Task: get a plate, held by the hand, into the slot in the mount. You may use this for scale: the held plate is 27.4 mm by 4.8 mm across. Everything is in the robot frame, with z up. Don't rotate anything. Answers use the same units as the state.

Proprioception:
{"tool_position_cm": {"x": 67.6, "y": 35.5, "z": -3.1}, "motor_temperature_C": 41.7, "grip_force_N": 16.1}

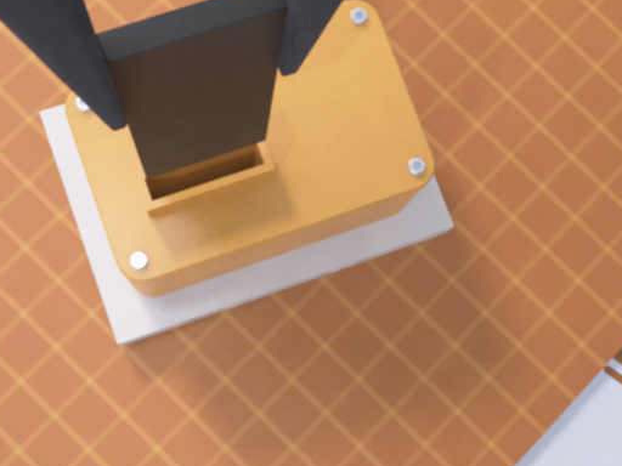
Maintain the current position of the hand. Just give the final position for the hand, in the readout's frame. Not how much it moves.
{"x": 67.6, "y": 35.5, "z": -3.1}
